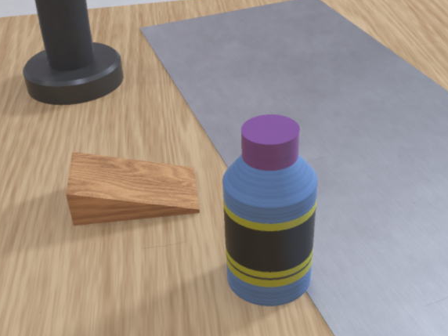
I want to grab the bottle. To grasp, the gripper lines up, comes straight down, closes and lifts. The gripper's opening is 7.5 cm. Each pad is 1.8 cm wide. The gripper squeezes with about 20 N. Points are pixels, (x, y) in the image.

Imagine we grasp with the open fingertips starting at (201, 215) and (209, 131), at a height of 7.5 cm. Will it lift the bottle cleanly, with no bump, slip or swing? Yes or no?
No
